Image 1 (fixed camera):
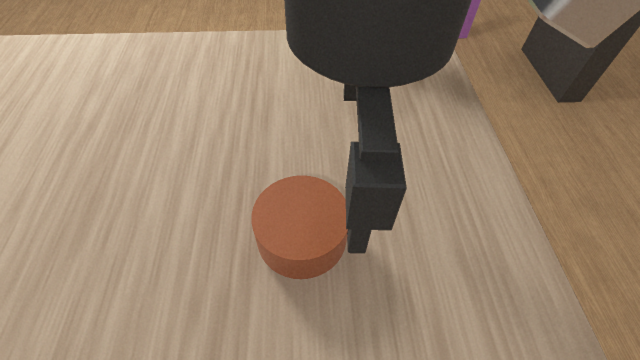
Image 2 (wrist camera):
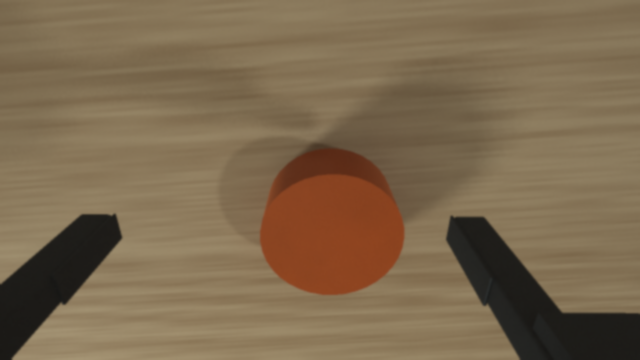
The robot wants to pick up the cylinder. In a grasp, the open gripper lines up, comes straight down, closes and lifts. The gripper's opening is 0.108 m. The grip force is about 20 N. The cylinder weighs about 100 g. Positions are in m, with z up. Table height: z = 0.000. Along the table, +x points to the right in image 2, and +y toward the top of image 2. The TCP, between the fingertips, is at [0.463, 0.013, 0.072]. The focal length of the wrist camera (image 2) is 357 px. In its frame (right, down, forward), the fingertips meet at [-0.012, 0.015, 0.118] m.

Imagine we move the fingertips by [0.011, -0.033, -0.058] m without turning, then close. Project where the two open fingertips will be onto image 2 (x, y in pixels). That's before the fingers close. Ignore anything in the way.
[212, 218] and [421, 219]

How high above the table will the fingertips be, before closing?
0.014 m

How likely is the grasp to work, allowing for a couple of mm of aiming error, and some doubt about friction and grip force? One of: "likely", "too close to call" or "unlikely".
likely
